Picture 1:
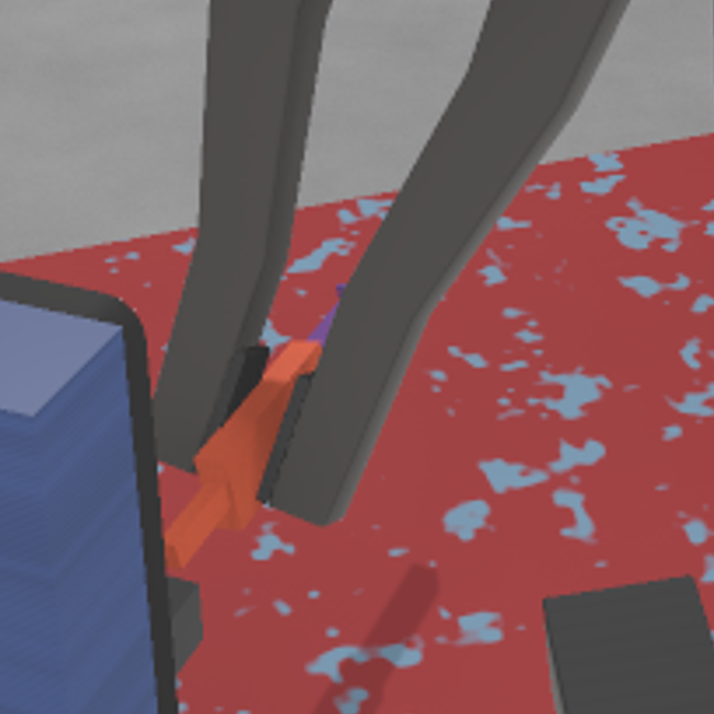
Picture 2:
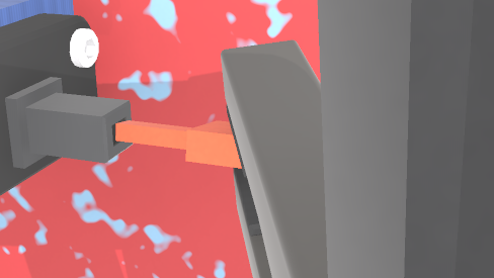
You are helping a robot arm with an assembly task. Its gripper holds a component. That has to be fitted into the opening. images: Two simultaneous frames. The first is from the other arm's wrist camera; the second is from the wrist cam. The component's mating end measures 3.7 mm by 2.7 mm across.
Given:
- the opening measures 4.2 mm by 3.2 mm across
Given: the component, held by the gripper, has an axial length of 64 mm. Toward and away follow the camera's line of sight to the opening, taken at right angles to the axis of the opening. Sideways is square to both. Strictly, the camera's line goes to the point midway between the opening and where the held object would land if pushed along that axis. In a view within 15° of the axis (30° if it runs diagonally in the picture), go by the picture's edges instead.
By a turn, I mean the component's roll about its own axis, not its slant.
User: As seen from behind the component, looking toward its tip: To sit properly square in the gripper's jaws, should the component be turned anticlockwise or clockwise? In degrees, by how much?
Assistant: anticlockwise, 22 degrees
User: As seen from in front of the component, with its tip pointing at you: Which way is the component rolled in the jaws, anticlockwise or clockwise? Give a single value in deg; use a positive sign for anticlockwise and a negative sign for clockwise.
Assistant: 22
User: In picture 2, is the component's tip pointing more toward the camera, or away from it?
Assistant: away
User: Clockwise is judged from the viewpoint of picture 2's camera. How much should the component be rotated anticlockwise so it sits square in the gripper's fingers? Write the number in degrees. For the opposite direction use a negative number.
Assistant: 22
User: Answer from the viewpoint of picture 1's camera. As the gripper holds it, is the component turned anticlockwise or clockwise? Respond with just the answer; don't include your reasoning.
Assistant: anticlockwise
